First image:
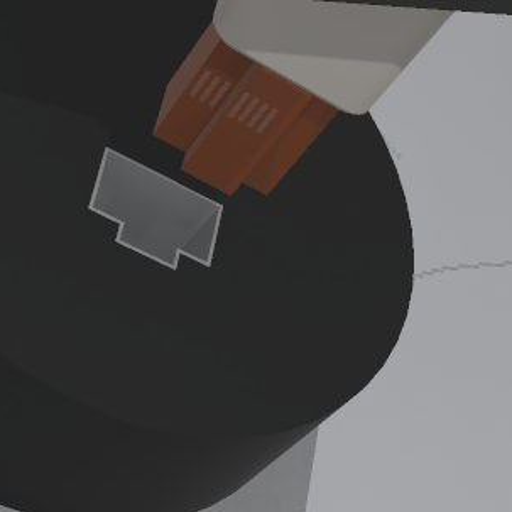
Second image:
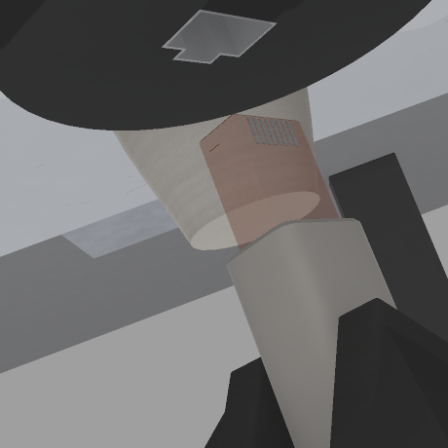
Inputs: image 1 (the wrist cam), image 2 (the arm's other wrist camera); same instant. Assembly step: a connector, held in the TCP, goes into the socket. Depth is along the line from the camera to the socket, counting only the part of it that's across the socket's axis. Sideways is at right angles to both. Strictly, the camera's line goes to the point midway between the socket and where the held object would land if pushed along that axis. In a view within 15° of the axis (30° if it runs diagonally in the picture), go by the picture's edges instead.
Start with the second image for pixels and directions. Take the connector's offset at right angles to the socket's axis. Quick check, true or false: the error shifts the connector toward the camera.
False
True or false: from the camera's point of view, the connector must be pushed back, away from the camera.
False
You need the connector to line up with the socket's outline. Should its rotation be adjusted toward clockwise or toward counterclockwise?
It should be adjusted toward counterclockwise.
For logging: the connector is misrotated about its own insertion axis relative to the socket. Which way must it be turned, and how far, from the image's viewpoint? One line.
counterclockwise 2 degrees
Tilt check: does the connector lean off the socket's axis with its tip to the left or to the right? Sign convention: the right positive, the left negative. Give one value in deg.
-1
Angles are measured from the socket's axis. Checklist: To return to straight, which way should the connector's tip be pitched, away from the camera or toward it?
The tip should be pitched 2° toward the camera.
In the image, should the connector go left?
No
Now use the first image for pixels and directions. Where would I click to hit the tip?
[216, 141]
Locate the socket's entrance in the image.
[157, 207]
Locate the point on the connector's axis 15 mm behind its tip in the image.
[297, 37]
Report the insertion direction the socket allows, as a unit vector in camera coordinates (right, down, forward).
[-0.56, 0.39, 0.73]
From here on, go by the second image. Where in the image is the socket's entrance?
[220, 34]
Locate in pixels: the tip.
[249, 130]
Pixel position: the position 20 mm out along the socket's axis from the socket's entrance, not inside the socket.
[275, 177]
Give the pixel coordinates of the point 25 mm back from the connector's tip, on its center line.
[323, 316]
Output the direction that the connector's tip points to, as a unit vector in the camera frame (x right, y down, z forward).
[-0.37, -0.90, 0.24]
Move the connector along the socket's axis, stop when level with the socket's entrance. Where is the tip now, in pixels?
[214, 39]
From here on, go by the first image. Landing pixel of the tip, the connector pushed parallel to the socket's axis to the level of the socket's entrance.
[154, 215]
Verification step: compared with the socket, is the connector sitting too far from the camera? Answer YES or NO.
NO
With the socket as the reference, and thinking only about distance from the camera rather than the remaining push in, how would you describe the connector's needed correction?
Further from the camera
